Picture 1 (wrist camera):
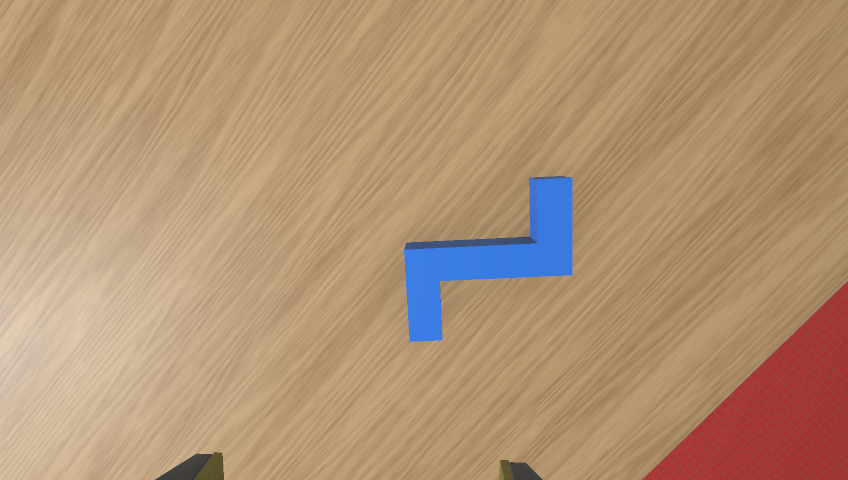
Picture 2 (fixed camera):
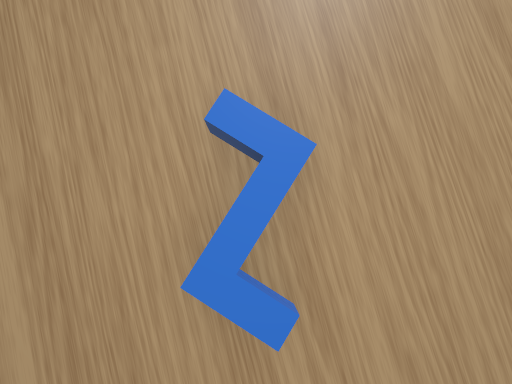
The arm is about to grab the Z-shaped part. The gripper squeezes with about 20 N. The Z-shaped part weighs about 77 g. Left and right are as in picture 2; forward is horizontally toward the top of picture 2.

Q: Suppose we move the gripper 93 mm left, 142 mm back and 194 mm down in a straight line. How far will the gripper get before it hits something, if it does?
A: All the way
